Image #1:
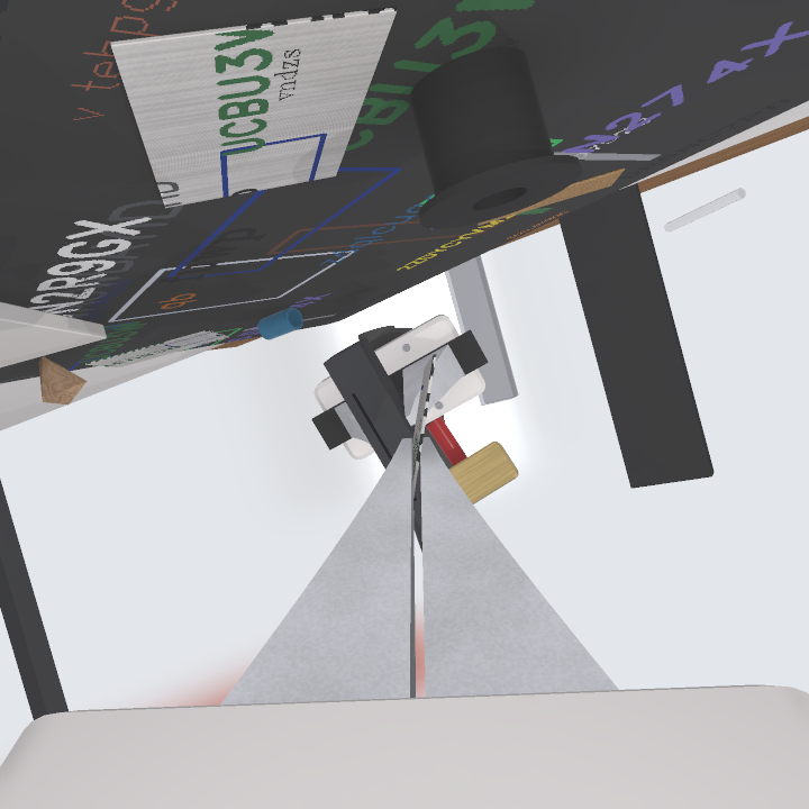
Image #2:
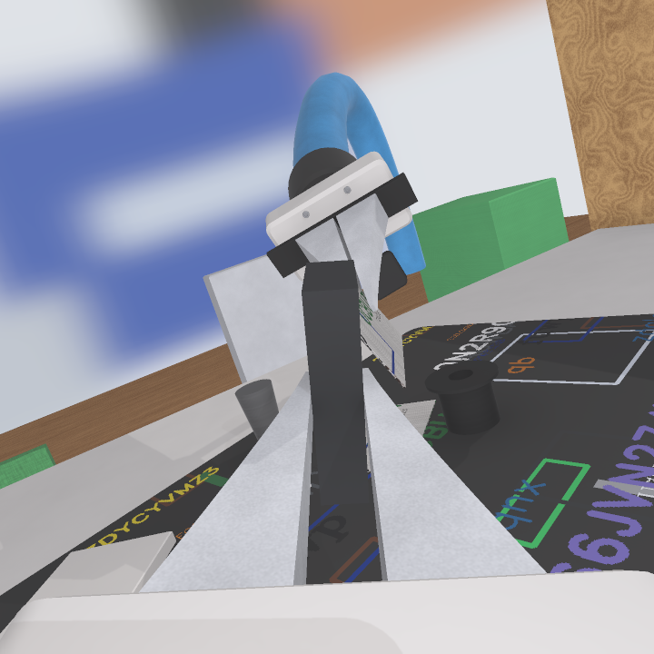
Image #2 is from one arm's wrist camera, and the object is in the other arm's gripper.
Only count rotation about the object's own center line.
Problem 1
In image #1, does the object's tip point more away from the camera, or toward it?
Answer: Away

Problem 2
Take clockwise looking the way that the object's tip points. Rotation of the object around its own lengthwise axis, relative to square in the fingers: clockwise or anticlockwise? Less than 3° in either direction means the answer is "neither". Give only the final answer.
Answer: Clockwise

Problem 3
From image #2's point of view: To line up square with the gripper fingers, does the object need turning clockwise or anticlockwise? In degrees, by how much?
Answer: 11.9° clockwise
